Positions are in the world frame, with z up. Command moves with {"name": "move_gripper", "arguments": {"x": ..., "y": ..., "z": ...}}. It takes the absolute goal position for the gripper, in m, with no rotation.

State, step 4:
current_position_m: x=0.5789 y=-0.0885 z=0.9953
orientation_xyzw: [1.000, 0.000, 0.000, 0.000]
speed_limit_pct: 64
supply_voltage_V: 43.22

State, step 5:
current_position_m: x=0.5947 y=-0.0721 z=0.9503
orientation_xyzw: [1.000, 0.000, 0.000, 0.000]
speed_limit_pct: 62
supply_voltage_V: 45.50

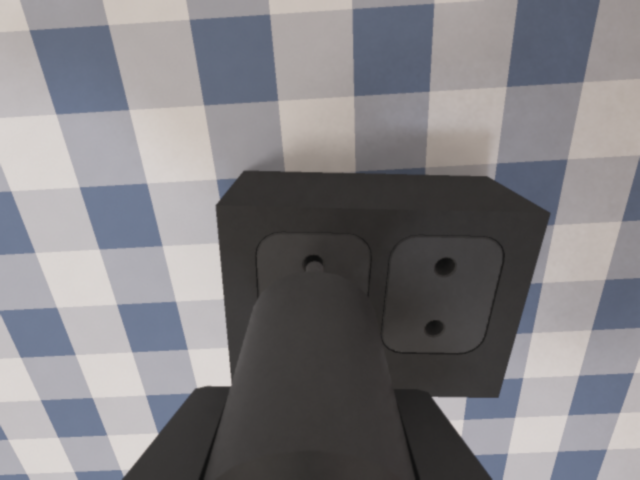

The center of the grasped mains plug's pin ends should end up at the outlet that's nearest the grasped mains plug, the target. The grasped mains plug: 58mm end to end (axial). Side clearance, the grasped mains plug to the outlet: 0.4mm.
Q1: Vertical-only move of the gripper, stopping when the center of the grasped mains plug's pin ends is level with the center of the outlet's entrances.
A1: {"name": "move_gripper", "arguments": {"x": 0.5947, "y": -0.0721, "z": 0.9478}}
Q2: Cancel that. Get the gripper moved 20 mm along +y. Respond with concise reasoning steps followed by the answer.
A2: Now at x=0.5947 y=-0.0721 z=0.9503
Move by x=0.0000 y=0.0200 z=0.0000
x: 0.5947 + 0.0000 = 0.5947
y: -0.0721 + 0.0200 = -0.0521
z: 0.9503 + 0.0000 = 0.9503
Final answer: {"name": "move_gripper", "arguments": {"x": 0.5947, "y": -0.0521, "z": 0.9503}}
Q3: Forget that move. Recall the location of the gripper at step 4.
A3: x=0.5789 y=-0.0885 z=0.9953
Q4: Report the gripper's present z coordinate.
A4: 0.9503 m
